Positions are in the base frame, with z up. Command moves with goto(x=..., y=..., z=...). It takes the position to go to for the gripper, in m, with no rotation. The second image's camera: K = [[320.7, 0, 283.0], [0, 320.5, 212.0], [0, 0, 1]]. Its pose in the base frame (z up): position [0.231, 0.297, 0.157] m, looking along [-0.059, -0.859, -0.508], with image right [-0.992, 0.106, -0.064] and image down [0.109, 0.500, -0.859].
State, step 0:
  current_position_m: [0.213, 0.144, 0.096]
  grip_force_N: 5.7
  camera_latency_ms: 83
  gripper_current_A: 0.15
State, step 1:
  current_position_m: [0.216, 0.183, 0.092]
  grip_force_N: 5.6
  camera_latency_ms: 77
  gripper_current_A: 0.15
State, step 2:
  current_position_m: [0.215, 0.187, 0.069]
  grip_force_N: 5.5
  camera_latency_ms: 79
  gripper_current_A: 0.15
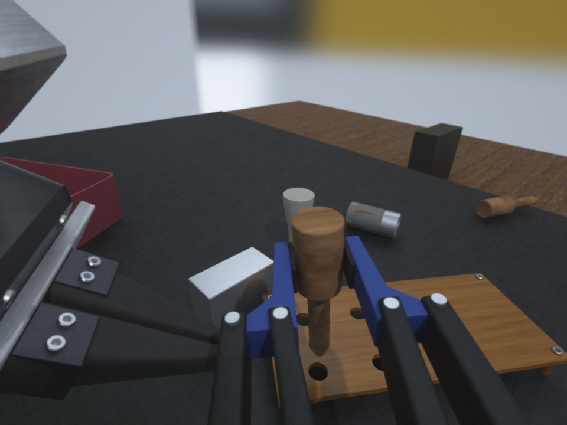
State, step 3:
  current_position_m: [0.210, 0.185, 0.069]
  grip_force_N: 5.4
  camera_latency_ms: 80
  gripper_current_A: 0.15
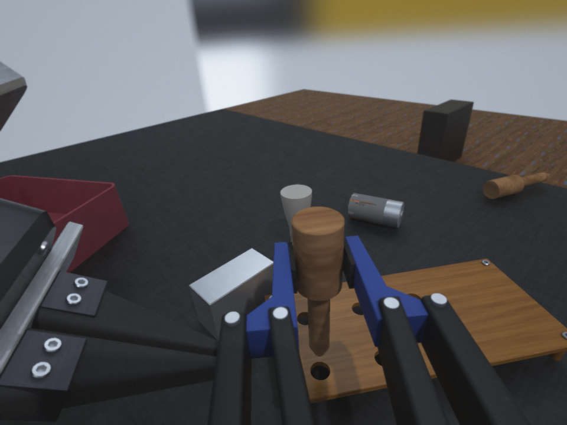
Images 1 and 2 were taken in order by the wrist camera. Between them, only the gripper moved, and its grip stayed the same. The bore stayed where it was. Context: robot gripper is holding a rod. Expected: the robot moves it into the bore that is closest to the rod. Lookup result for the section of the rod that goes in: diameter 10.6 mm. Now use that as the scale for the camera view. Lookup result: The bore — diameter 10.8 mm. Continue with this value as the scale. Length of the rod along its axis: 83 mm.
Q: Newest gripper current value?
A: 0.15 A

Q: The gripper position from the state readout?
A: [0.210, 0.185, 0.069]

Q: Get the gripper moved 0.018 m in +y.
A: goto(x=0.210, y=0.203, z=0.069)

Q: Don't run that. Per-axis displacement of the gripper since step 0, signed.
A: [-0.003, 0.041, -0.027]
